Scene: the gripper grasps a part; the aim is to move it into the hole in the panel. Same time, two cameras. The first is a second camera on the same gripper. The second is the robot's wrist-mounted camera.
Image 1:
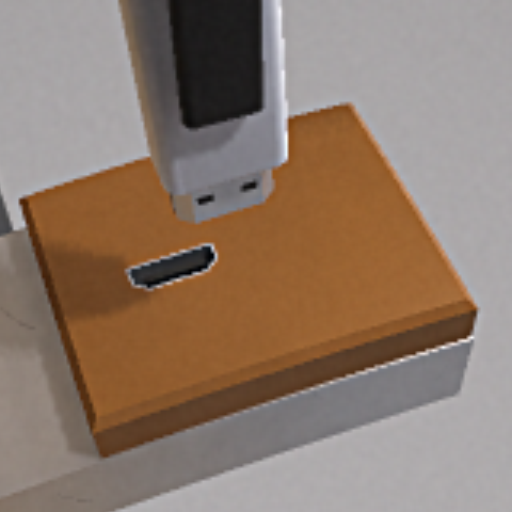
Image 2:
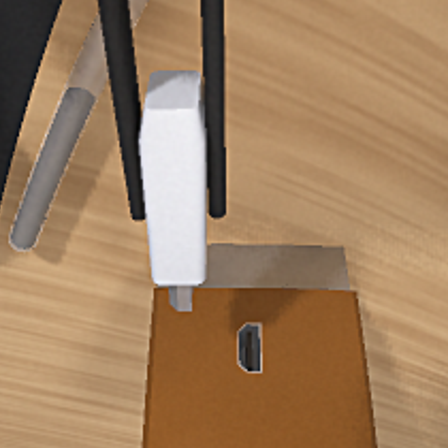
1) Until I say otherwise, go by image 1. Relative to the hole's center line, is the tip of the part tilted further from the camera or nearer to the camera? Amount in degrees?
nearer, 1°
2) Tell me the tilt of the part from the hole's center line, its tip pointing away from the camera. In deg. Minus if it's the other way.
-1
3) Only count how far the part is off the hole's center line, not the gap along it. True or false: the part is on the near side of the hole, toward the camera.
True
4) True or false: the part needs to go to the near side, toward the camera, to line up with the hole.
False
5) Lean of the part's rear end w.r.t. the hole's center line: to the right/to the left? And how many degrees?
left, 1°
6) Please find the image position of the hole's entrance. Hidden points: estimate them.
(173, 267)
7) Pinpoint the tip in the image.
(224, 203)
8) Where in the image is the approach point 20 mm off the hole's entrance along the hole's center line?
(159, 188)
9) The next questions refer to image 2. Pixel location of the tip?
(181, 287)
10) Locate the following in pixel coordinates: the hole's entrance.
(249, 347)
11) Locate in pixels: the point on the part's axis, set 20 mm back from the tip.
(178, 214)
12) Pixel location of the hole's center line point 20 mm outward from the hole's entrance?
(252, 294)
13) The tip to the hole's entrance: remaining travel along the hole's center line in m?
0.0292 m
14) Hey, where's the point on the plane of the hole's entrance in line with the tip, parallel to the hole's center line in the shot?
(188, 367)
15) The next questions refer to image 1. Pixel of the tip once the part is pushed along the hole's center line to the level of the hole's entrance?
(236, 322)
